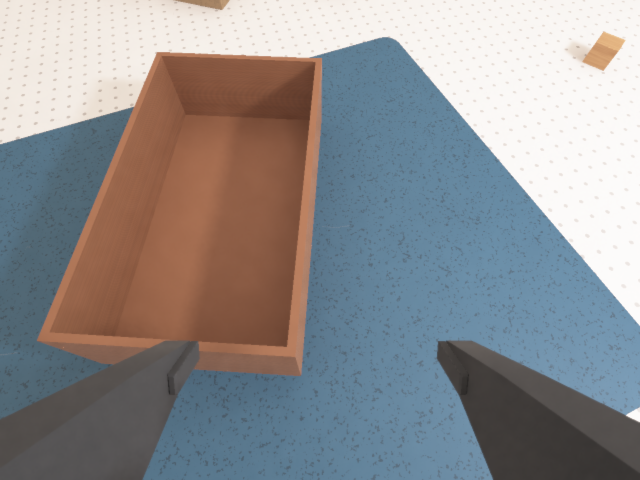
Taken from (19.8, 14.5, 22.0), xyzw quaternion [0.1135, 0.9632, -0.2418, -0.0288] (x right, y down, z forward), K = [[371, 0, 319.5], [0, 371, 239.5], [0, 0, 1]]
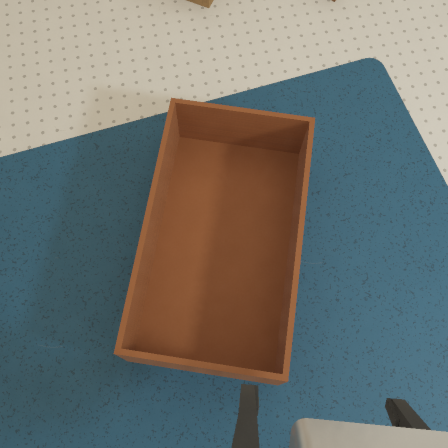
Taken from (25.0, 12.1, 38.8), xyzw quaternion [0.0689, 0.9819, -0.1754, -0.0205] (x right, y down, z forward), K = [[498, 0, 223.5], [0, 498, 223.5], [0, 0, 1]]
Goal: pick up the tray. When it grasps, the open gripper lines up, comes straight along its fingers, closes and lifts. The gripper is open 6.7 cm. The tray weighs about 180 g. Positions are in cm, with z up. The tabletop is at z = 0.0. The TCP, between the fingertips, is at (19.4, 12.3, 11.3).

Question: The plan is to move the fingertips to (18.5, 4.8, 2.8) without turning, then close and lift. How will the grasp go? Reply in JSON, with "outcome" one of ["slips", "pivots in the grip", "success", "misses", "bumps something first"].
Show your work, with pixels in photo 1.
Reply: Open fingertips: (245, 248) and (361, 248)
Their height above the table: 2.8 cm
Way in: clear.
The fingers overlap it by 3.8 cm from their tips.
Width at the pads: 0.4 cm
Once gripped, the pads press on it head-on.
Weight: about 180 g
Center of mass: (224, 204)
The pads can hold that.
Answer: {"outcome": "success"}
